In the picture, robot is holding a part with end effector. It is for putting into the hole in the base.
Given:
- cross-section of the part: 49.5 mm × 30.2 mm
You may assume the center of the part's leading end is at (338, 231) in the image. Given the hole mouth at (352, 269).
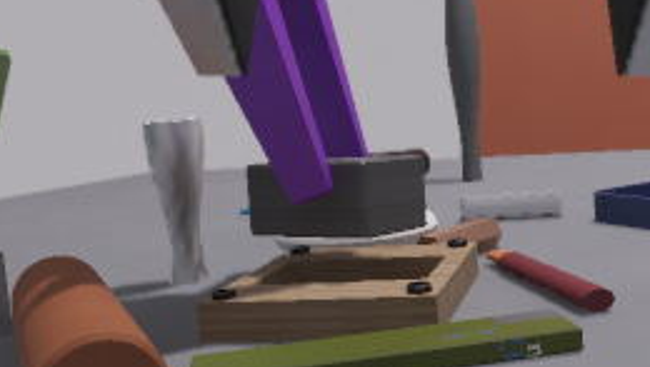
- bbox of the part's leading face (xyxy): [251, 224, 426, 239]
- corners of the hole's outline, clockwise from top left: (250, 285), (289, 261), (446, 255), (426, 279)
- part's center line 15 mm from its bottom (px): (334, 183)
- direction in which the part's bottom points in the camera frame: [0.06, 1.00, 0.06]
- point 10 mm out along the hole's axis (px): (349, 237)
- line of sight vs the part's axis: 84°
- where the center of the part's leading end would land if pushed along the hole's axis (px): (341, 262)
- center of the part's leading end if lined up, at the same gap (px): (349, 236)
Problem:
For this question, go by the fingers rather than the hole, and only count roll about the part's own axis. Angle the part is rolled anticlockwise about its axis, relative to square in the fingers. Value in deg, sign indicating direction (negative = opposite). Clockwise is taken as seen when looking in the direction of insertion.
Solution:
-25
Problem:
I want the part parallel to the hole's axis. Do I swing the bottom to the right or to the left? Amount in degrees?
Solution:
1° right
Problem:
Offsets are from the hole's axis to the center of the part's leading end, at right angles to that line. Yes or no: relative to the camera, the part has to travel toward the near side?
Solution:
Yes
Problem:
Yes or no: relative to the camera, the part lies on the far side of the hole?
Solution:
Yes
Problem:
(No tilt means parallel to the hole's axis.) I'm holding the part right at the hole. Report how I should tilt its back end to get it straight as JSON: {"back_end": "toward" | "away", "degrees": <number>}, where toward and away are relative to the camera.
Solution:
{"back_end": "toward", "degrees": 3}
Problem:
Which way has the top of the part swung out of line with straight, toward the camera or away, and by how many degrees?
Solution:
Away from the camera, 3°
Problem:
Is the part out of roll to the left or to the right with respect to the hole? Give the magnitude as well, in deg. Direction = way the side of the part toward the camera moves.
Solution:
25° left
